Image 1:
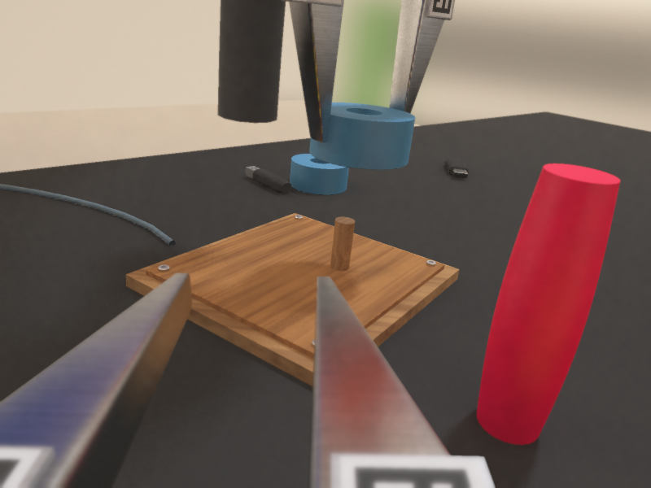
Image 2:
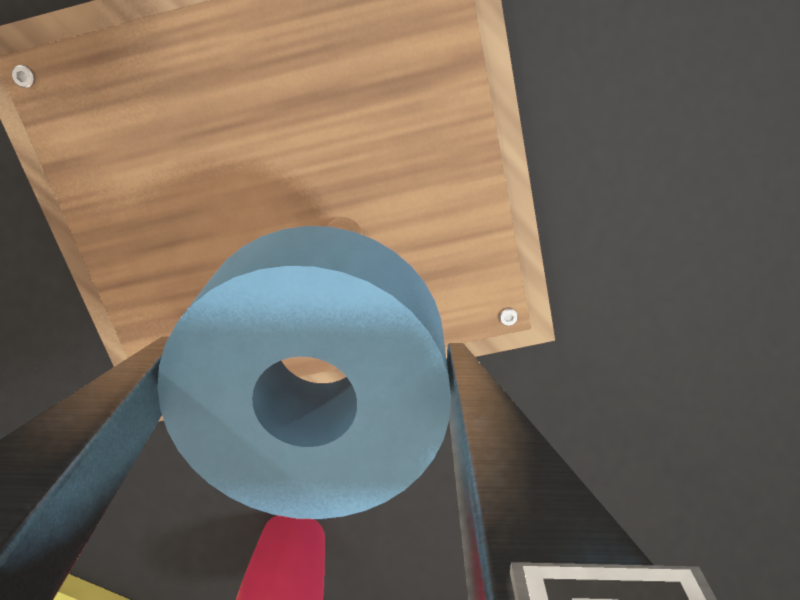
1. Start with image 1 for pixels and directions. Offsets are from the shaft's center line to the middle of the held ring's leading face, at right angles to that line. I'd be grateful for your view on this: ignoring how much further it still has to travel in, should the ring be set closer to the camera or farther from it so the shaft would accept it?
farther

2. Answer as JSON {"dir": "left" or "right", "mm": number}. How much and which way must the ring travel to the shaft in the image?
{"dir": "left", "mm": 2.6}
